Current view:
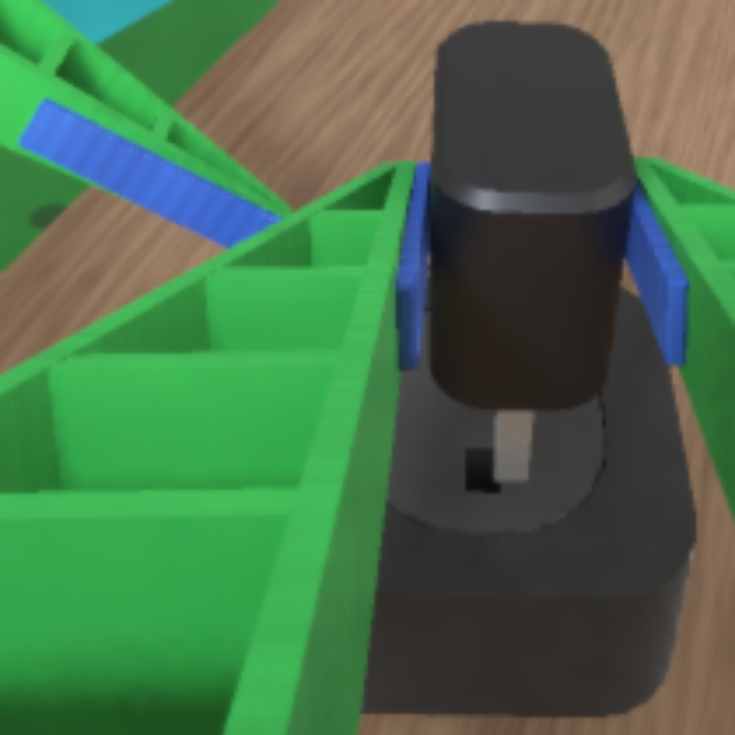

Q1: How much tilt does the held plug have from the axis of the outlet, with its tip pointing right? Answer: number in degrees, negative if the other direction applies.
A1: -1
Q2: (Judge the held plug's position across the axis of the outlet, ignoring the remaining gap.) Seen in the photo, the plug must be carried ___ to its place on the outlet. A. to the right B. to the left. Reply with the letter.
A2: B
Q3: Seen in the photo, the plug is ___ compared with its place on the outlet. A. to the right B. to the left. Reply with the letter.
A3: A
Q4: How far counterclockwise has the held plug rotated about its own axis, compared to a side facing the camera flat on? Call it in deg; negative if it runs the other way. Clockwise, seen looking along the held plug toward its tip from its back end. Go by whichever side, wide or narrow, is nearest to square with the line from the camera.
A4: +5
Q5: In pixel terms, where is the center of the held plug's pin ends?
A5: [507, 397]
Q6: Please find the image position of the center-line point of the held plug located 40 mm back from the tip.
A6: [524, 163]
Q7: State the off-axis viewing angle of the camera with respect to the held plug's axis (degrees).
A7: 41°
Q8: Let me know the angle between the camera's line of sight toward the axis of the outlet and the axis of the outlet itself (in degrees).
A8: 41°
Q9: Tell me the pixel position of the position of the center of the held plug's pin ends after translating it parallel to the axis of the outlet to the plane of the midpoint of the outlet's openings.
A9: [507, 408]
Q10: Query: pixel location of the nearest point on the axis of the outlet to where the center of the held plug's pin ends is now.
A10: [484, 393]
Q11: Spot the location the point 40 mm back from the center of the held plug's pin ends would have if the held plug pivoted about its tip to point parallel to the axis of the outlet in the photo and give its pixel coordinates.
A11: [515, 163]
